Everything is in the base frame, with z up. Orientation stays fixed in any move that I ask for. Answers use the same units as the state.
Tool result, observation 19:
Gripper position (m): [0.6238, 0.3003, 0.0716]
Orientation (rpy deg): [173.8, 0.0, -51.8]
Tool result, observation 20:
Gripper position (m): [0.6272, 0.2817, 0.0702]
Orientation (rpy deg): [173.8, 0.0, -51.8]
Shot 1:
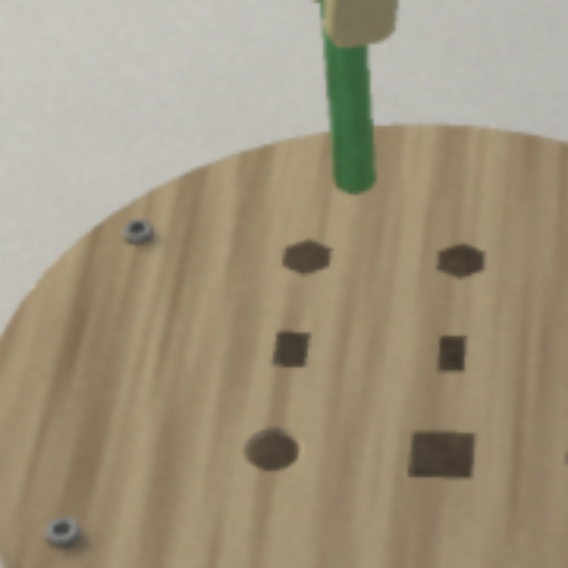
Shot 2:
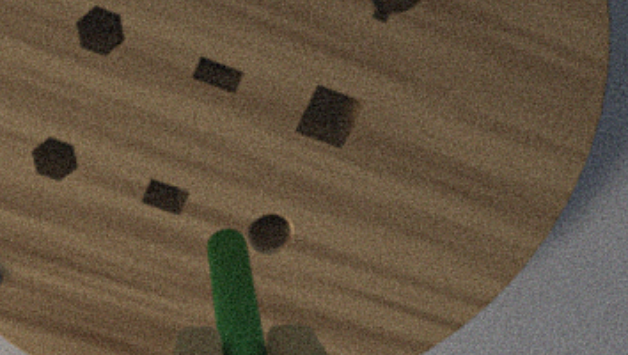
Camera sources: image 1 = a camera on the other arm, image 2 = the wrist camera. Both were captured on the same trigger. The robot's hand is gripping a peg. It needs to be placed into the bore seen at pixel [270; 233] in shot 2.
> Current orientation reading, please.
[173.8, 0.0, -51.8]

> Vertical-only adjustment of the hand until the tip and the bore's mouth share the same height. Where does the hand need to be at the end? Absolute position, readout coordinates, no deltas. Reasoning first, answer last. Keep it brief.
Now at [0.6272, 0.2817, 0.0702]
Move by [0.0000, 0.0000, -0.0353]
x: 0.6272 + 0.0000 = 0.6272
y: 0.2817 + 0.0000 = 0.2817
z: 0.0702 - 0.0353 = 0.0349
Answer: [0.6272, 0.2817, 0.0349]

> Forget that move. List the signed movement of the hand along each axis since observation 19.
[0.0034, -0.0186, -0.0014]
